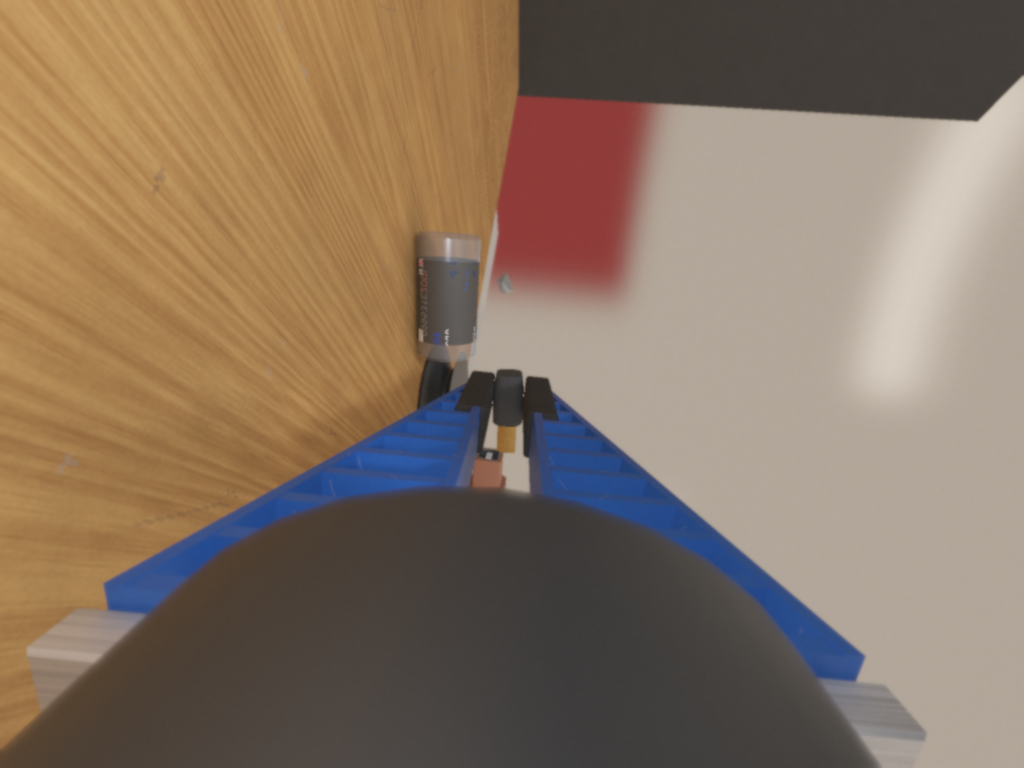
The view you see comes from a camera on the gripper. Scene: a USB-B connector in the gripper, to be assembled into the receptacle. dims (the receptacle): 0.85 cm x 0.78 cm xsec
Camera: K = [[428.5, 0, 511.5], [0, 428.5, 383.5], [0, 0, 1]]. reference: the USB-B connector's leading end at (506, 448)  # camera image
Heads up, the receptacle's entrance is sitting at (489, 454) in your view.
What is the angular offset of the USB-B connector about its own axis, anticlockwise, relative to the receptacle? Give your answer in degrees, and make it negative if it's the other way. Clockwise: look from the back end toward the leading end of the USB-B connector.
4
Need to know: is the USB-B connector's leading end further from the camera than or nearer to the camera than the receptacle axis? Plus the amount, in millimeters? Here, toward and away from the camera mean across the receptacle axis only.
Nearer, 1.3 mm
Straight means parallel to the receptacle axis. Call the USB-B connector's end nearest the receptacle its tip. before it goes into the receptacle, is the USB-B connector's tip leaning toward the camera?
no
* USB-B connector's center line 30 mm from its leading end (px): (509, 377)
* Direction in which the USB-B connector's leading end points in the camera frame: [-0.04, 0.94, 0.34]
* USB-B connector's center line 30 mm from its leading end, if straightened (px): (511, 376)
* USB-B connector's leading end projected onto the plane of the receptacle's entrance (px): (505, 456)
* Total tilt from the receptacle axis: 4°
